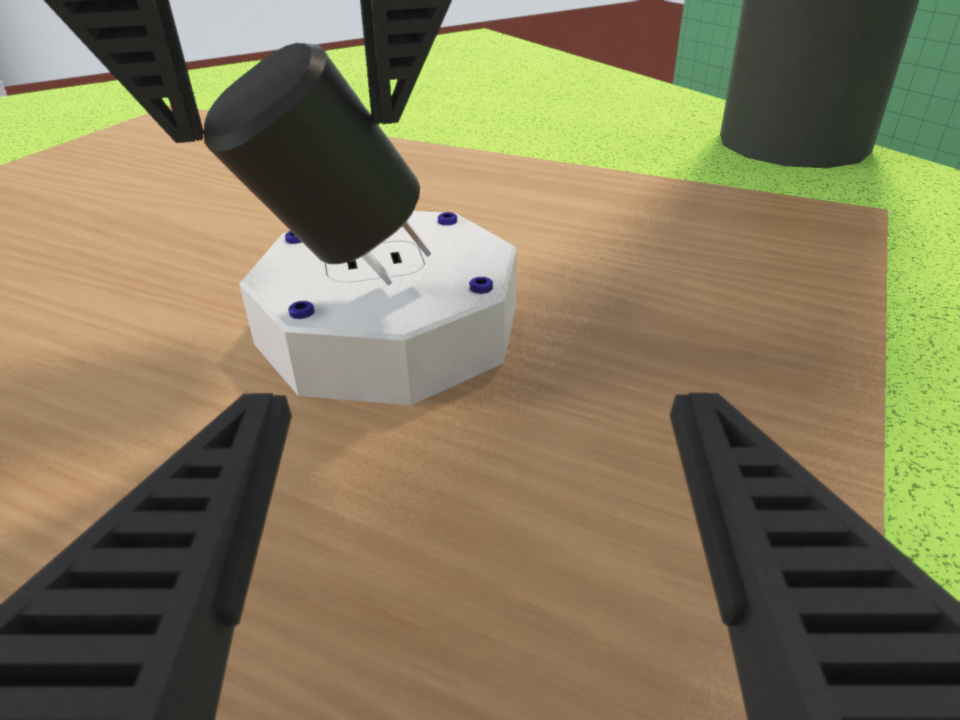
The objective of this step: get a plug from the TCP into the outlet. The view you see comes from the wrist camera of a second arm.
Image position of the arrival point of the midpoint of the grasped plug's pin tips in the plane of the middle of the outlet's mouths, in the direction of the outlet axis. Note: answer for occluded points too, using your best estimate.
(408, 285)
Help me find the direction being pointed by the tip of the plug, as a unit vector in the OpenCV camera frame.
[0.43, 0.50, 0.75]
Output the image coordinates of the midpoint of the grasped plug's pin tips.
(406, 264)
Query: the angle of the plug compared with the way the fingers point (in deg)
30°
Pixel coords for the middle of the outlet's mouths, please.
(374, 260)
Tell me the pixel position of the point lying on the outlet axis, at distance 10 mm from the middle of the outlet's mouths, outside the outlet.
(370, 228)
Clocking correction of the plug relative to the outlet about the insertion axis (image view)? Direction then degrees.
CW 7 deg
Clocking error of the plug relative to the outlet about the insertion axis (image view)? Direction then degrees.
CCW 7 deg
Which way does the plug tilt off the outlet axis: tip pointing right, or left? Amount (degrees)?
Right, 28°
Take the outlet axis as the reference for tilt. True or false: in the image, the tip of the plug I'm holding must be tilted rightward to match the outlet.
False
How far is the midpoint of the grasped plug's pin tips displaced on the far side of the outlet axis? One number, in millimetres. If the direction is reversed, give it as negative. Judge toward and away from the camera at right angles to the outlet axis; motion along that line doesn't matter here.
-16.5
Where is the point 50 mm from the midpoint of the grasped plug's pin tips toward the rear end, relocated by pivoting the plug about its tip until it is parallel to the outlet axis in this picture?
(389, 63)
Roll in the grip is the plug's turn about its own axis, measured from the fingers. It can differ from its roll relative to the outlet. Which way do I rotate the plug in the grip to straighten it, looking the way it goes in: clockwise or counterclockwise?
clockwise
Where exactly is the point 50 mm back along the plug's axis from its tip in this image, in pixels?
(285, 121)
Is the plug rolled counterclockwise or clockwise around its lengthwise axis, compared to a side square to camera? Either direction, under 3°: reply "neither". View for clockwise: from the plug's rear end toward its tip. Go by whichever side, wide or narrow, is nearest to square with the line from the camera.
Clockwise
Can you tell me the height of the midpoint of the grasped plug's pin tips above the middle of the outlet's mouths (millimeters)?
6.5 mm
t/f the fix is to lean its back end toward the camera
false
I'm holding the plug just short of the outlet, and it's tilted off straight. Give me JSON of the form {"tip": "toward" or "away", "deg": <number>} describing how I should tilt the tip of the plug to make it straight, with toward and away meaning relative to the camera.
{"tip": "toward", "deg": 17}
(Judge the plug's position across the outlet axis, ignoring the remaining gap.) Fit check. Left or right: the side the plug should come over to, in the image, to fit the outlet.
Left
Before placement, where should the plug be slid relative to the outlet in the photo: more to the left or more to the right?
It should be slid more to the left.
